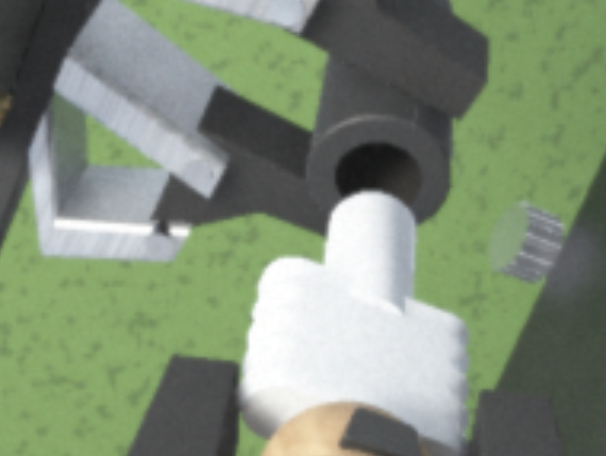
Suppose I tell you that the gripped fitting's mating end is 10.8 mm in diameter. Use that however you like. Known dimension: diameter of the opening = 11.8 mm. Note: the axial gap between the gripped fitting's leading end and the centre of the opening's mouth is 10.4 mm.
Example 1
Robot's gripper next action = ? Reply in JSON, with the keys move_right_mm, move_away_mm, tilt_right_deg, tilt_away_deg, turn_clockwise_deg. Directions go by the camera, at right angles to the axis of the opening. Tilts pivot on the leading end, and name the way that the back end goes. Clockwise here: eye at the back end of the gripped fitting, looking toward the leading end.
{"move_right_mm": 0.0, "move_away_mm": 0.0, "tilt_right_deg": 0, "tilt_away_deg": 0, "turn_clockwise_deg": 0}
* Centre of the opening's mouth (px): [378, 178]
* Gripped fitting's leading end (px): [373, 225]
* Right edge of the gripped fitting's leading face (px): [413, 229]
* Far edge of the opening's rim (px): [374, 213]
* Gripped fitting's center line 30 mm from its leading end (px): [355, 395]
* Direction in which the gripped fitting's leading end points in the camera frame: [0.14, -0.62, 0.78]
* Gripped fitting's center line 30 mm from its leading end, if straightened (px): [355, 395]
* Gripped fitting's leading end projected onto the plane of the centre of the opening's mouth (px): [378, 178]
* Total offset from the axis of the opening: 0 mm
